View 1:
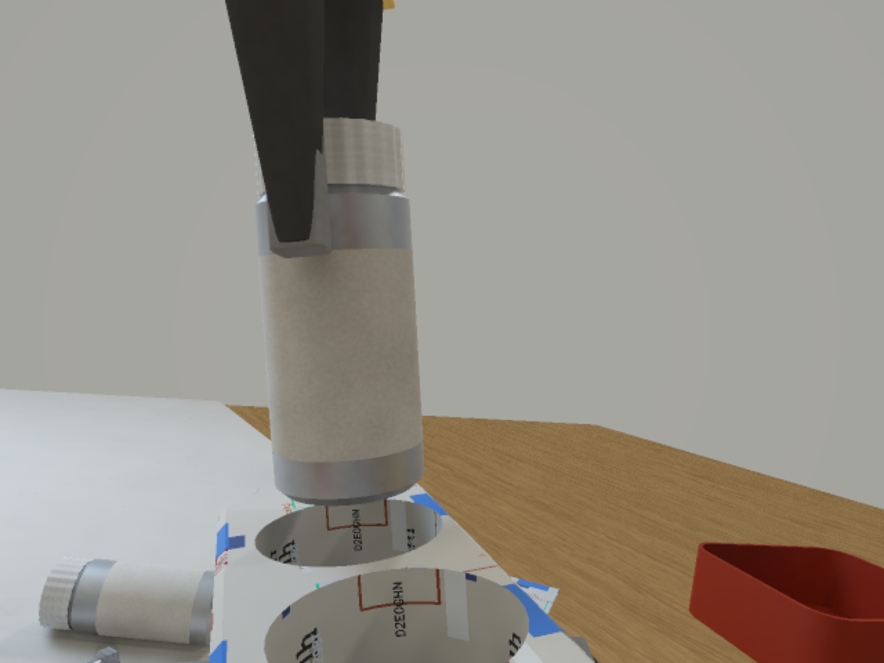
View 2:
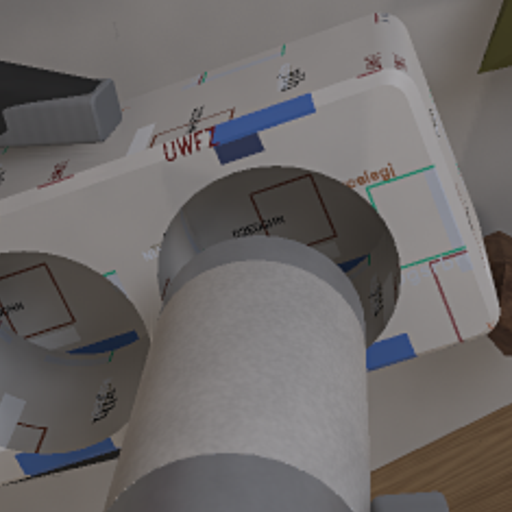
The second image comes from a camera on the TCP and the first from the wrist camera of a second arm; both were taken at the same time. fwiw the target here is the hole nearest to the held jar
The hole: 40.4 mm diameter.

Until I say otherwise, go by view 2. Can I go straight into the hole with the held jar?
Yes. It's lined up and straight, so guide it straight in.
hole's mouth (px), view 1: (350, 528)
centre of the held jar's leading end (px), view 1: (351, 484)
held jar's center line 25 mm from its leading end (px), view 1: (343, 368)
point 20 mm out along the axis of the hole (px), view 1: (344, 437)
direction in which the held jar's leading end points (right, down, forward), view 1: [0.05, 1.00, 0.07]
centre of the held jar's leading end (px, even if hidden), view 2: (263, 318)
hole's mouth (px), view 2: (278, 276)
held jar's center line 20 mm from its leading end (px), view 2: (253, 401)
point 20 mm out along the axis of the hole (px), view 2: (271, 349)
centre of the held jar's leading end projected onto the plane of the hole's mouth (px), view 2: (267, 283)
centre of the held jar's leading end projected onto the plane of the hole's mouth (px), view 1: (354, 531)
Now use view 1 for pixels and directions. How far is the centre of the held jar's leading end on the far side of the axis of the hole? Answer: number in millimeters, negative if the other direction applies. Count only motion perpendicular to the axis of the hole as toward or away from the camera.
-2.1
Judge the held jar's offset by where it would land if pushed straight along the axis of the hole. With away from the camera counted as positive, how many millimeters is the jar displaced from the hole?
-2.1 mm
